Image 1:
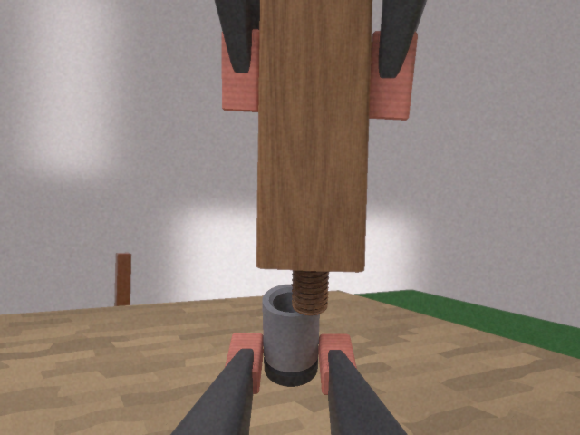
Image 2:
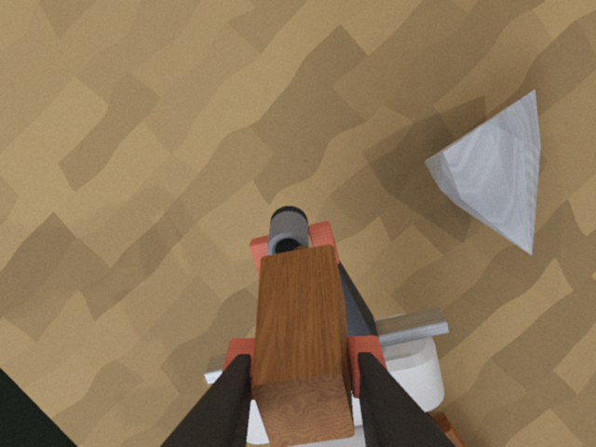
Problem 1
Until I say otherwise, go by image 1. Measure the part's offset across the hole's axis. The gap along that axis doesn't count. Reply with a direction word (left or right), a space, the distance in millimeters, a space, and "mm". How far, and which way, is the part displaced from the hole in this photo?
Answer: right 5 mm

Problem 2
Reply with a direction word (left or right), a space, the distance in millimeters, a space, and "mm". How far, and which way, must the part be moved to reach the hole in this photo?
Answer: left 5 mm

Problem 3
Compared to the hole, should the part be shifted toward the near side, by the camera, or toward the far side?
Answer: Toward the far side, 4 mm.

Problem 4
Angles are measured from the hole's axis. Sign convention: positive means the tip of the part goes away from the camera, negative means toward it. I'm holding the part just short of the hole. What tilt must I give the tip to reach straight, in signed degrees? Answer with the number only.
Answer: 1.5

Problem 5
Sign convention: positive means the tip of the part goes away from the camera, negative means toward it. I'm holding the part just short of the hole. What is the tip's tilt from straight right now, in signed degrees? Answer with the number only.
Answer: -1.5
